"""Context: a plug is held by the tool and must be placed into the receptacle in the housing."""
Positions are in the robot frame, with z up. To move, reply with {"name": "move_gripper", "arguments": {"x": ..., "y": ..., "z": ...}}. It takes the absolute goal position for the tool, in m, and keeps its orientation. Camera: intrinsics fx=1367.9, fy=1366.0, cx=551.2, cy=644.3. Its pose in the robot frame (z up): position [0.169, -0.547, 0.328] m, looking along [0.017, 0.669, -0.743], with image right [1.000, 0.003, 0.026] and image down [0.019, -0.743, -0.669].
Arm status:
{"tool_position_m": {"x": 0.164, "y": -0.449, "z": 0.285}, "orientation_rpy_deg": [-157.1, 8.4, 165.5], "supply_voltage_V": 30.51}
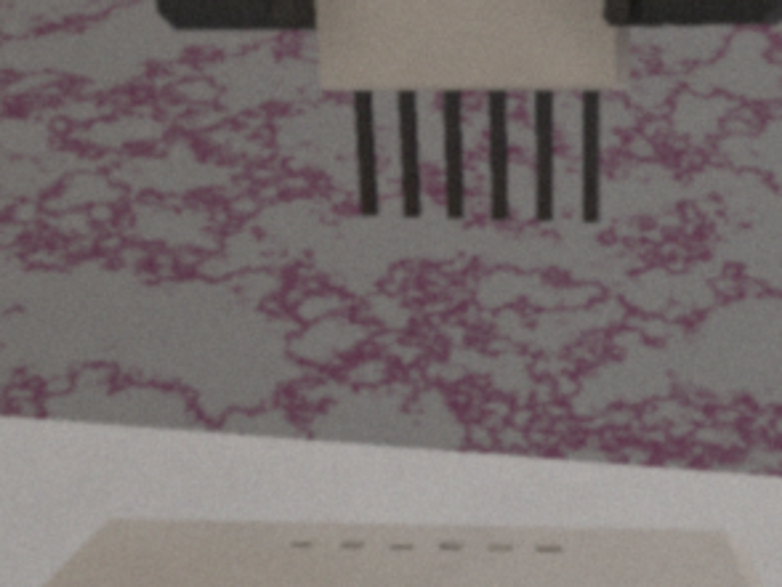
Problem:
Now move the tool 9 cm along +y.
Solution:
{"name": "move_gripper", "arguments": {"x": 0.164, "y": -0.359, "z": 0.285}}
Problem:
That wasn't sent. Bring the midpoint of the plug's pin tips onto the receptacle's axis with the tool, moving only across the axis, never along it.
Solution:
{"name": "move_gripper", "arguments": {"x": 0.161, "y": -0.462, "z": 0.291}}
